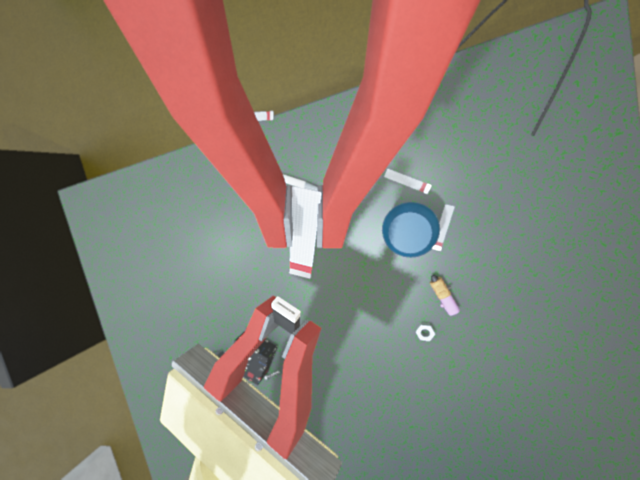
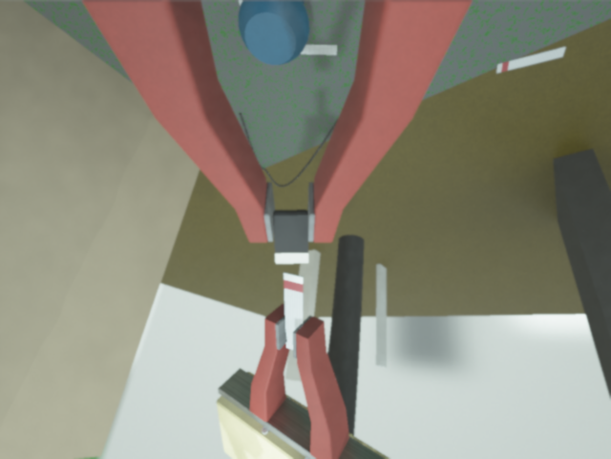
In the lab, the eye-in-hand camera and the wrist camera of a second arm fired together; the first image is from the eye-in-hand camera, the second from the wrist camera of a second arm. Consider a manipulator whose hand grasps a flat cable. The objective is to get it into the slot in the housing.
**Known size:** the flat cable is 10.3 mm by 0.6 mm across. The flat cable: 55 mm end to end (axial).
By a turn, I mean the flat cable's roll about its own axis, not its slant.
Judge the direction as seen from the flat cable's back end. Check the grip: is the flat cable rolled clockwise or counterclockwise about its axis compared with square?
Clockwise
